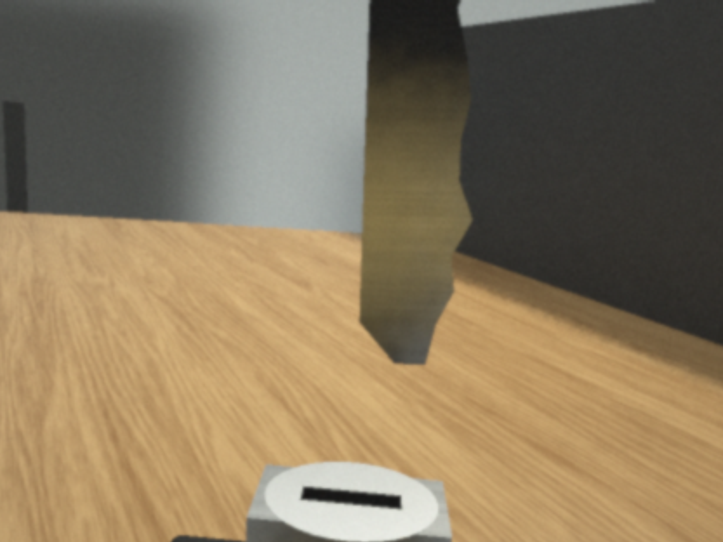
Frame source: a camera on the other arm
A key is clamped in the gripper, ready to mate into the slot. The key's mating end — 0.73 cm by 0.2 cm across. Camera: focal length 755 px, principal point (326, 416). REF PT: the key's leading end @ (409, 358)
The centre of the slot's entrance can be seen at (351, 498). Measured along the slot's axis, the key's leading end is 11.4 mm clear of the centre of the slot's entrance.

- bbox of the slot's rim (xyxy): [299, 486, 402, 510]
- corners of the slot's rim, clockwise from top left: (303, 486), (401, 495), (402, 510), (299, 500)
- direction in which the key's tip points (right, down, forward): [-0.01, 0.89, 0.46]
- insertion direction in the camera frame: [-0.07, 0.93, 0.35]
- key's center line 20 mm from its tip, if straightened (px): (444, 48)
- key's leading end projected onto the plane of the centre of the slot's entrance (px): (393, 502)

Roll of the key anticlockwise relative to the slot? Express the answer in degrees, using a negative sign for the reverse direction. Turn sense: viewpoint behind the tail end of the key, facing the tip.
+0.7

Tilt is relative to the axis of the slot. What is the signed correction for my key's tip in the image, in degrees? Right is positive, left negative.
-2.8°

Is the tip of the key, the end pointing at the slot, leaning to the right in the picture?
Yes

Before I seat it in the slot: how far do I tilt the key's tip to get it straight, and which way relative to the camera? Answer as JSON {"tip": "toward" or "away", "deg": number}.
{"tip": "toward", "deg": 7.0}

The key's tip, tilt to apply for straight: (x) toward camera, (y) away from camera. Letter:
x

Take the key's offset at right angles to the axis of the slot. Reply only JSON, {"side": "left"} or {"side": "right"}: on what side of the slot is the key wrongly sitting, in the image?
{"side": "right"}
